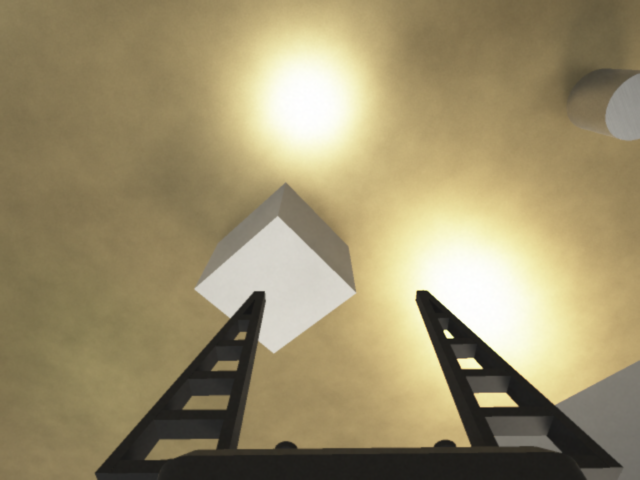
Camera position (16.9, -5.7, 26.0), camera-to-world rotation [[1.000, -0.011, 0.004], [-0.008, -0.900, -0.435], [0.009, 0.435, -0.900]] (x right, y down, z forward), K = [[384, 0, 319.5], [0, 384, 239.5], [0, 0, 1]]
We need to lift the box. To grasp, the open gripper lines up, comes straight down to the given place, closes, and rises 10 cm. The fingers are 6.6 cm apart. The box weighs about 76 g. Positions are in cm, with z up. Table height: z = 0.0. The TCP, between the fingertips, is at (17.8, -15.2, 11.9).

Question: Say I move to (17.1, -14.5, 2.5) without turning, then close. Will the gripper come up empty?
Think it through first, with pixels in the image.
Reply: Open fingertips: (270, 205) and (372, 205)
Their height above the table: 2.5 cm
Way in: a finger hits the box at (257, 233).
Answer: Yes.
